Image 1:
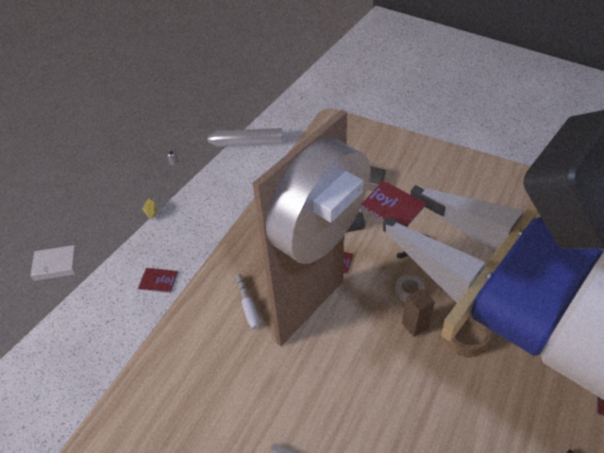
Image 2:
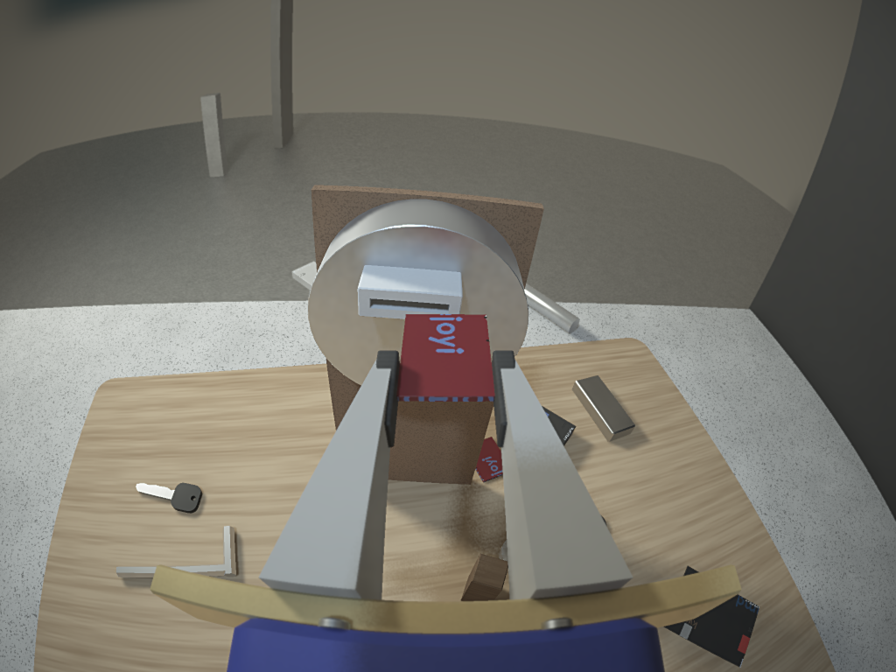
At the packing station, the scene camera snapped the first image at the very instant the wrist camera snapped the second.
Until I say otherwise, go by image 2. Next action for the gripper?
Roll the held card 6° clockwise, as seen from its rear end. Shift the held card 11.6 mm left and 4.6 mm to the far side. Then push it straight in.
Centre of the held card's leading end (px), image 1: [371, 192]
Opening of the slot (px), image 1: [347, 201]
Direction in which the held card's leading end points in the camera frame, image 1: [-0.76, -0.49, 0.43]
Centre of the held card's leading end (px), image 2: [446, 316]
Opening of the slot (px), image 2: [409, 306]
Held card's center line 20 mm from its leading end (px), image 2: [445, 364]
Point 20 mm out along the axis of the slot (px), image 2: [404, 348]
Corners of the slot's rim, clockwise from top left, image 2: [369, 298], [449, 304], [448, 314], [369, 308]
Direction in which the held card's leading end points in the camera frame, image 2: [0.00, -0.66, 0.75]
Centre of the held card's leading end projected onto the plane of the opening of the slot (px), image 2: [446, 296]
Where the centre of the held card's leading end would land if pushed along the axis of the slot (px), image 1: [358, 185]
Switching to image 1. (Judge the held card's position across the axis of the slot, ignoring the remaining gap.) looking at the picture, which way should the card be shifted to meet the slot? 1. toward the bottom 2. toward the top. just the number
1
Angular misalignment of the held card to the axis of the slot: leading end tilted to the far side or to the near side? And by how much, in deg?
1° to the near side
